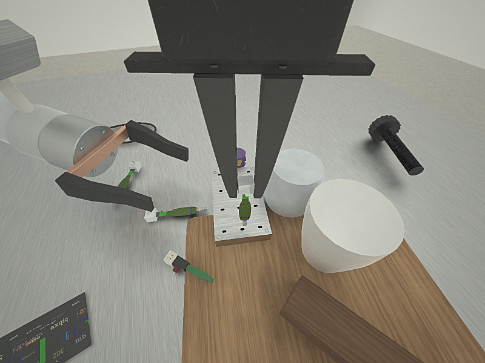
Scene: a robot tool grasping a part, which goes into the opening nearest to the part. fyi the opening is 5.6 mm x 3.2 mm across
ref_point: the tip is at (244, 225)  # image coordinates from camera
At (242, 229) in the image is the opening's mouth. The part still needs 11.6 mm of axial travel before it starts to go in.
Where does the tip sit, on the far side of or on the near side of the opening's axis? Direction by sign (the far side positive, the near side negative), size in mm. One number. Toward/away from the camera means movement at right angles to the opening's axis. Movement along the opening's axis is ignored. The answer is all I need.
-1
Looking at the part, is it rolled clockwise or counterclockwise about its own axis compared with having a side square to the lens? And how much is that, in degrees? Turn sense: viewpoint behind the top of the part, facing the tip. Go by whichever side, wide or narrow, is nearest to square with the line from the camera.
Can't tell exactly from this view: probably between 16.0° clockwise and 44.0° counterclockwise. I'd look again from closer, or from another side.
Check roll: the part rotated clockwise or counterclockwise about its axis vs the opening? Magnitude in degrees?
Hard to tell from this view: probably between 50.0° clockwise and 10.0° counterclockwise. I'd look again from closer, or from another side.
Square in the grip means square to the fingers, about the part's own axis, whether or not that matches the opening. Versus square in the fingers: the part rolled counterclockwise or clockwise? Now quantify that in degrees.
Can't tell exactly from this view: probably between 2.0° counterclockwise and 62.0° counterclockwise. A closer look or another angle would help.
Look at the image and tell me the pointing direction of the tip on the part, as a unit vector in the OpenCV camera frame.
[0.00, 0.65, 0.76]
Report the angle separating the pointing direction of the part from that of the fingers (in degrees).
0.0°
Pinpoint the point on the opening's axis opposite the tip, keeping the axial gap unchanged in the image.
(242, 224)
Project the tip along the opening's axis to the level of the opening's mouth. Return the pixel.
(244, 229)
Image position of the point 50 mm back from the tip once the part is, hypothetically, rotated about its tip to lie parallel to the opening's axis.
(245, 201)
